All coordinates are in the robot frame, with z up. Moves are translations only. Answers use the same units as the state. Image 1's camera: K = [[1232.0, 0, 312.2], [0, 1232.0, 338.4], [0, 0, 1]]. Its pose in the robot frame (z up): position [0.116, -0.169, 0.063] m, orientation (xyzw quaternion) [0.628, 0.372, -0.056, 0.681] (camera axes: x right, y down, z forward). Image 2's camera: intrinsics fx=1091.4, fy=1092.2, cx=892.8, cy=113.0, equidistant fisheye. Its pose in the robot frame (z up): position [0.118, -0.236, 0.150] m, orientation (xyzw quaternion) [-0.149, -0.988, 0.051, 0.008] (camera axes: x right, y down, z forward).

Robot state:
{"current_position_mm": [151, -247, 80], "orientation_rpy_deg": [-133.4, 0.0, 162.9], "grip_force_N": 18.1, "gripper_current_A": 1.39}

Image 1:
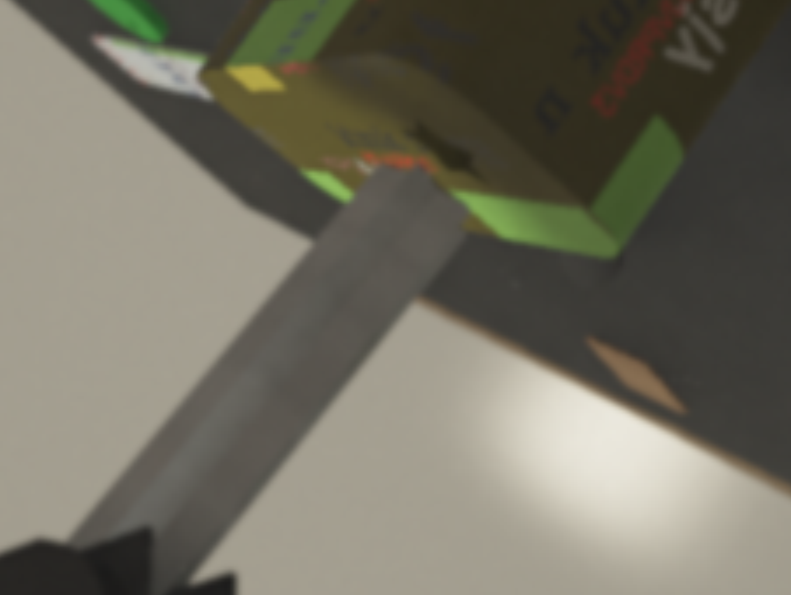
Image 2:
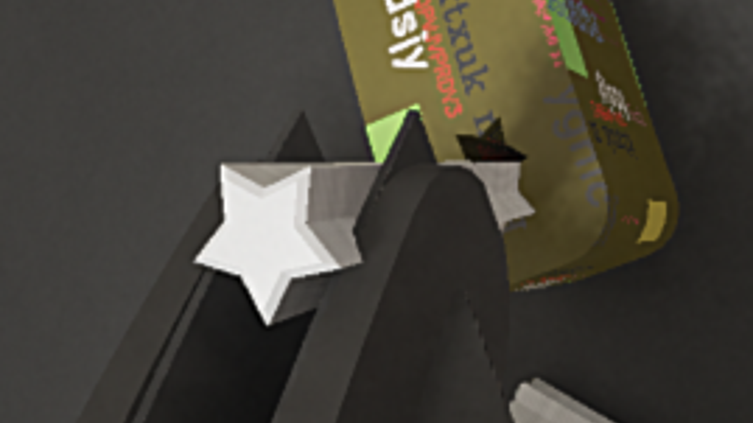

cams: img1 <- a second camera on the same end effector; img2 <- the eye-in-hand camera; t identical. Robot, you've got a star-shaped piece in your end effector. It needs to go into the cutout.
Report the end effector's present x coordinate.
151 mm
